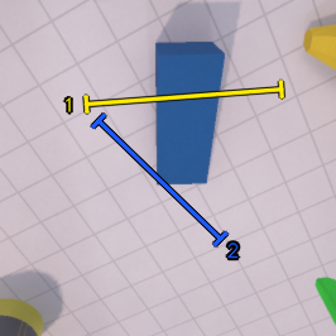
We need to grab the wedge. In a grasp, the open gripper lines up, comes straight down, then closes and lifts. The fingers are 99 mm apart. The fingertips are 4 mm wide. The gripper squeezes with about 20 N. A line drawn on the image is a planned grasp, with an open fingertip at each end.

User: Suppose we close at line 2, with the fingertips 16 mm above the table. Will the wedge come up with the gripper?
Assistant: No
